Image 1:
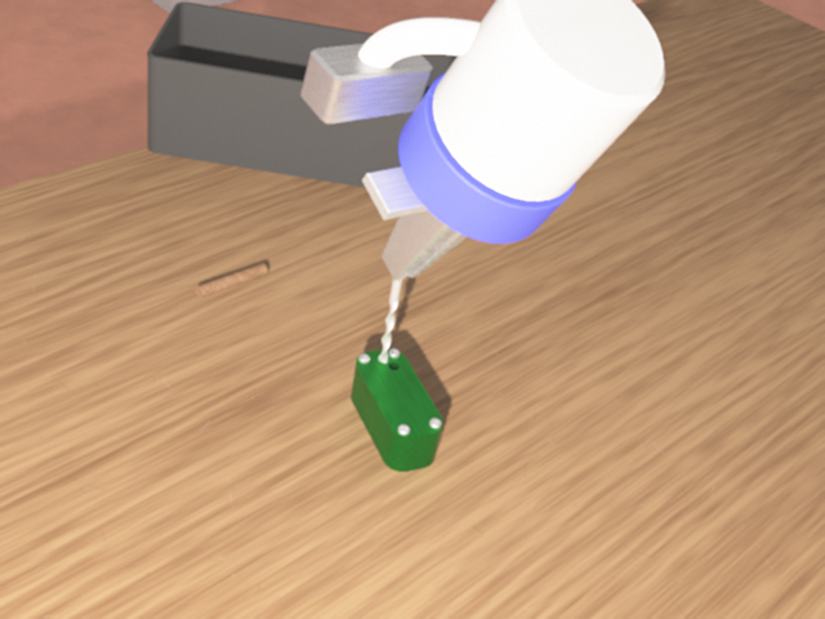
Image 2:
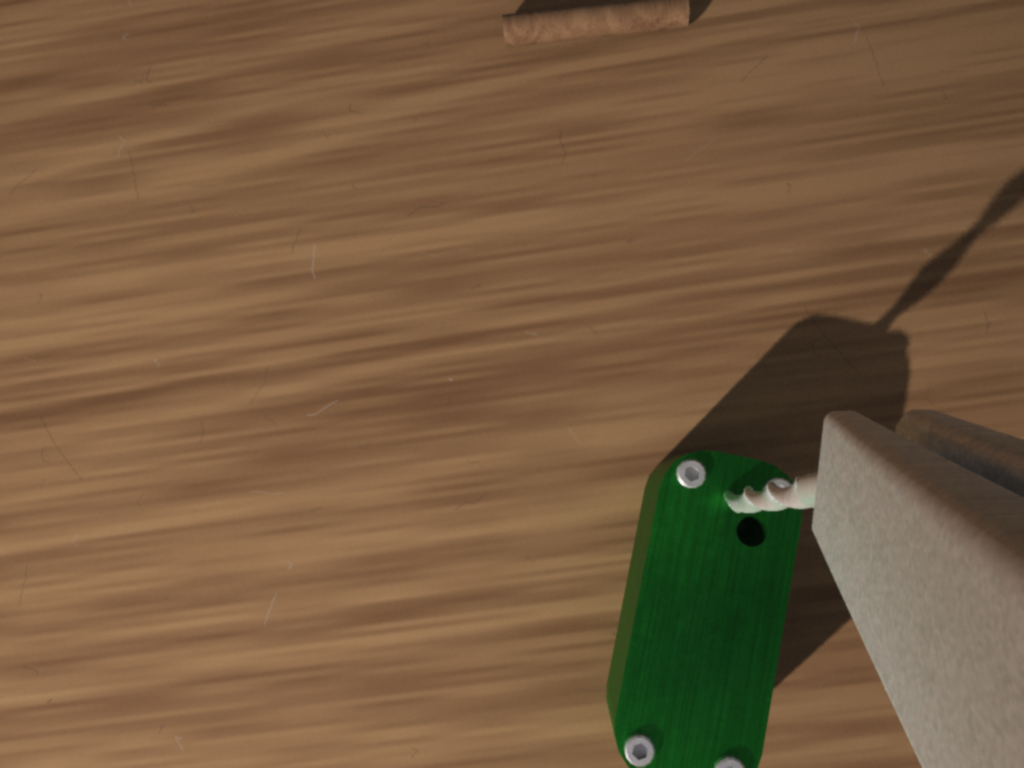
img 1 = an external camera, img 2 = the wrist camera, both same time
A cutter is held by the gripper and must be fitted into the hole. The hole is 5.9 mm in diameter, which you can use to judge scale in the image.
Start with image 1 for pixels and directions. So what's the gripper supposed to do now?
Tilt the cutter's tail end 5° towards the camera, pivoting on its leading end. Move the cutter 6.4 mm right and 2.0 mm towards the camera. Then guide it straight in.
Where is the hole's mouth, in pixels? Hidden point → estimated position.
x=394, y=366
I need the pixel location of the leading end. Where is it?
x=382, y=361
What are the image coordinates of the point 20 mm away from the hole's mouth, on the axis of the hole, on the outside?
x=399, y=337
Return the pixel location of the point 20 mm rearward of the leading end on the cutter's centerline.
x=388, y=330
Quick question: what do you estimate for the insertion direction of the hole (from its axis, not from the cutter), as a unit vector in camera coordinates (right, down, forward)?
[-0.15, 0.77, 0.62]
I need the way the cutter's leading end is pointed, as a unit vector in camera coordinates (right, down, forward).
[-0.16, 0.82, 0.54]
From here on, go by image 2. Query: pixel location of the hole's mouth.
x=751, y=531
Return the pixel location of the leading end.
x=733, y=501
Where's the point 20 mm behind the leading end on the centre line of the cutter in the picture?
x=767, y=497
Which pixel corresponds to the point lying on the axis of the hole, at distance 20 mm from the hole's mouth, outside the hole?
x=781, y=539
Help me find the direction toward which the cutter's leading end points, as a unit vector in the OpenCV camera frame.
[-0.01, 0.19, 0.98]
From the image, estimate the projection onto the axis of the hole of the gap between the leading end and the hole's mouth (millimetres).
0.3
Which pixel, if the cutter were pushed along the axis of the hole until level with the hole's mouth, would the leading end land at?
x=732, y=501
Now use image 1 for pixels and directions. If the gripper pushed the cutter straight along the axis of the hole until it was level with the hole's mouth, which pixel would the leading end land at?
x=382, y=361
